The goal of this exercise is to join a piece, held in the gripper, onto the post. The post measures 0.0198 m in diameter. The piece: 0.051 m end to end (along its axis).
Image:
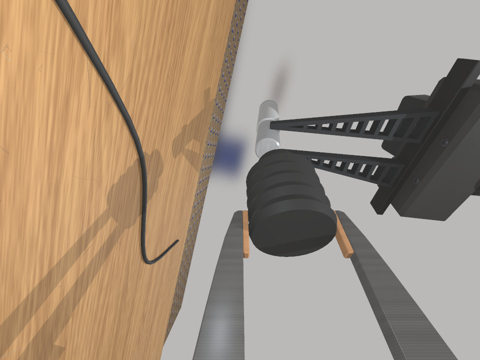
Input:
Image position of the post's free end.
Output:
(267, 150)

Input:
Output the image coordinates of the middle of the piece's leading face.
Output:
(276, 165)

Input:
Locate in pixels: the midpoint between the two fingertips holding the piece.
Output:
(287, 213)

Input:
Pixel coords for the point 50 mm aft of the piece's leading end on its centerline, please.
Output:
(292, 234)

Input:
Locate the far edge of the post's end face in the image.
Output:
(267, 160)

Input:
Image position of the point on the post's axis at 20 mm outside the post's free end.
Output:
(267, 164)

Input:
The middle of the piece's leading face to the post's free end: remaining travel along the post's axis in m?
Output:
0.030 m

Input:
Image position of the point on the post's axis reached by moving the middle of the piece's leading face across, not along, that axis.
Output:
(267, 172)

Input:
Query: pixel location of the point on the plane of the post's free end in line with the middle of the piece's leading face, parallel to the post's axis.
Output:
(275, 144)

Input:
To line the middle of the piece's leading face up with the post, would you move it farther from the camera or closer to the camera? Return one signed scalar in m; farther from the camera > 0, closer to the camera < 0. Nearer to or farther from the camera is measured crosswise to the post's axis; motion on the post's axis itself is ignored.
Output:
+0.005

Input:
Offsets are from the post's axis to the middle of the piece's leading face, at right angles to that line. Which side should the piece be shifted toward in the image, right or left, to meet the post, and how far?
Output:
Left, 6 mm

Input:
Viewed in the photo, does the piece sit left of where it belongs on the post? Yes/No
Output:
No

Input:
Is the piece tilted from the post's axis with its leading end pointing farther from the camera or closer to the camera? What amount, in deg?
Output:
closer, 6 degrees
